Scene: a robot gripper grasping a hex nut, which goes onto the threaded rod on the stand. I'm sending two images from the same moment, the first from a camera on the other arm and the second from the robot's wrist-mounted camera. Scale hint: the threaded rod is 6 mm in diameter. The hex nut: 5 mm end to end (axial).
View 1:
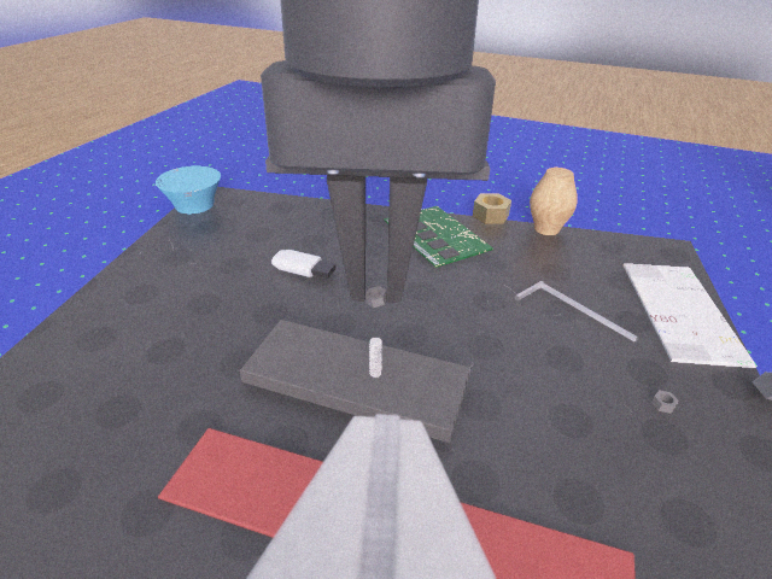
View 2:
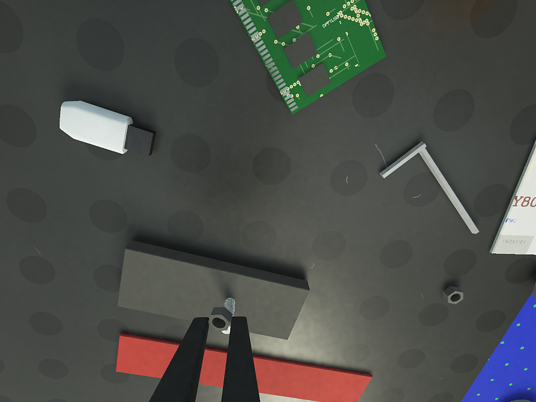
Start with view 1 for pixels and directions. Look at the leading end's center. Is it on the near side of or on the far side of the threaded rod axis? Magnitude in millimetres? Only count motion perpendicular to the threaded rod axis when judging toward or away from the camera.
20 mm to the far side
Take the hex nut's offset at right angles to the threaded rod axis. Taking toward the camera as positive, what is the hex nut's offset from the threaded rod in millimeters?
-20 mm
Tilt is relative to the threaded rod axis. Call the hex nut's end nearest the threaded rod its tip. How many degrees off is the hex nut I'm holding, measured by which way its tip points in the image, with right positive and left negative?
12°
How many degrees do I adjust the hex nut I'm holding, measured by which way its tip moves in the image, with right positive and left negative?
-12°
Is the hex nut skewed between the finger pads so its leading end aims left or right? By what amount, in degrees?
Unclear from this view: probably between 4 degrees right and 32 degrees right. I'd look again from closer, or from another side.
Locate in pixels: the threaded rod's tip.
(375, 341)
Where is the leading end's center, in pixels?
(377, 301)
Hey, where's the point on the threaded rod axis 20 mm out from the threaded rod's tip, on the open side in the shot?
(376, 308)
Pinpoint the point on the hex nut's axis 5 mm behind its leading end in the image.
(375, 293)
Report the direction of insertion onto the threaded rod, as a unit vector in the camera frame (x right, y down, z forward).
[-0.02, 0.80, 0.60]
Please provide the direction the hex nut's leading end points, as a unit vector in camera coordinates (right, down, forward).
[0.19, 0.78, 0.60]
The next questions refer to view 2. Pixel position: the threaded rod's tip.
(226, 330)
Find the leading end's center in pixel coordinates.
(222, 314)
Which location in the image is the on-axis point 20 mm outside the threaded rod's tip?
(222, 365)
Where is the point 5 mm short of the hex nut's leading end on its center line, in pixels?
(218, 322)
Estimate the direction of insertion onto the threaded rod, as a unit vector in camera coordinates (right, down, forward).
[-0.03, -0.37, 0.93]
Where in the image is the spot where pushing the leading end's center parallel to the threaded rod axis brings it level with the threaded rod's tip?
(224, 301)
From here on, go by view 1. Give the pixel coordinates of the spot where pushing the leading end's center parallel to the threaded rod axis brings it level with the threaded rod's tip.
(377, 314)
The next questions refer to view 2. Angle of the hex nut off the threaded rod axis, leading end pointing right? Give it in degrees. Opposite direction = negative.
11
